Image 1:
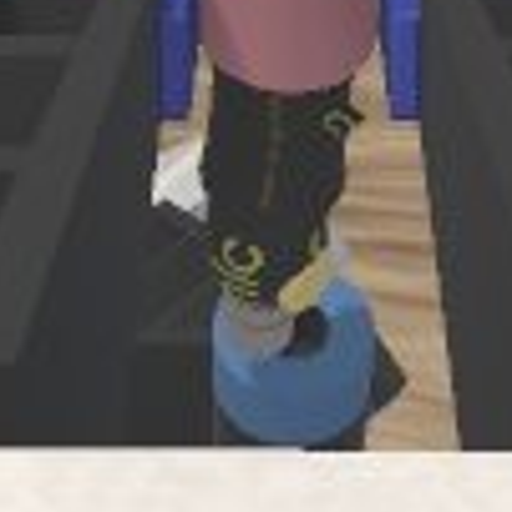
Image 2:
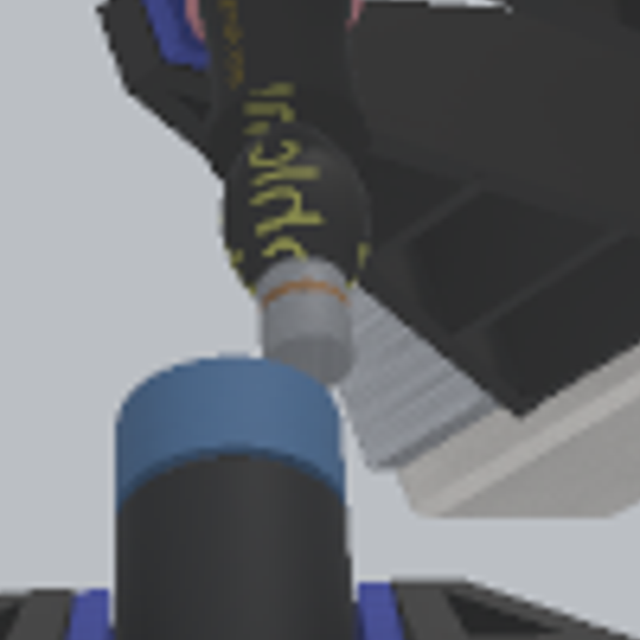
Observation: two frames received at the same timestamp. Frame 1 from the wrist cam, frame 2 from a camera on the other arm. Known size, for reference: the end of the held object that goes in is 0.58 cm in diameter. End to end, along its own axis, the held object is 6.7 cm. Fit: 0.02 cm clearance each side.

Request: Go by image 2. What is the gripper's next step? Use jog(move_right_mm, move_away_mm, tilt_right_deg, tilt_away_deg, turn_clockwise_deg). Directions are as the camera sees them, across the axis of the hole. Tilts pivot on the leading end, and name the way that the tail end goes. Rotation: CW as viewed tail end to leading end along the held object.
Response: jog(-5.1, -0.4, 2, -2, 0)
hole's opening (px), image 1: (294, 328)
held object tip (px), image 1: (256, 329)
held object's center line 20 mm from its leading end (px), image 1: (272, 167)
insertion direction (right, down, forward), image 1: [-0.02, 0.80, 0.60]
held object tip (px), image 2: (308, 364)
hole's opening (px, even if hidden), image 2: (228, 428)
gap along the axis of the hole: 5 mm
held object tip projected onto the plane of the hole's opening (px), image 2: (312, 429)
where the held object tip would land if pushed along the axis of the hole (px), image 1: (255, 367)
